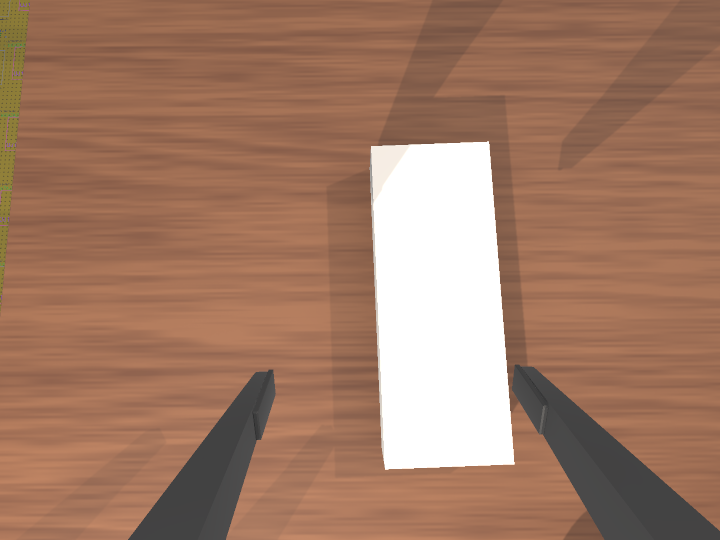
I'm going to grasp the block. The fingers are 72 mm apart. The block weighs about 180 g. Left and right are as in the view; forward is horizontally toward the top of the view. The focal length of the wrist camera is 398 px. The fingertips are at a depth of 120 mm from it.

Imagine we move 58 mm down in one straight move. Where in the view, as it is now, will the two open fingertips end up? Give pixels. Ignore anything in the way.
(302, 359) and (463, 356)

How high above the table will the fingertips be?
19 mm

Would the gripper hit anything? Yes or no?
Yes

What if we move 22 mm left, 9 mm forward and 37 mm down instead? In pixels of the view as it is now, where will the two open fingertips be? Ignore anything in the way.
(240, 342) and (421, 338)

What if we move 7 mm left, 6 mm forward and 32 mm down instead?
(274, 350) and (461, 347)

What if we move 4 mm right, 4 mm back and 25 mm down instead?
(301, 380) and (498, 376)

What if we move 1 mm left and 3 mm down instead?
(273, 379) and (506, 375)
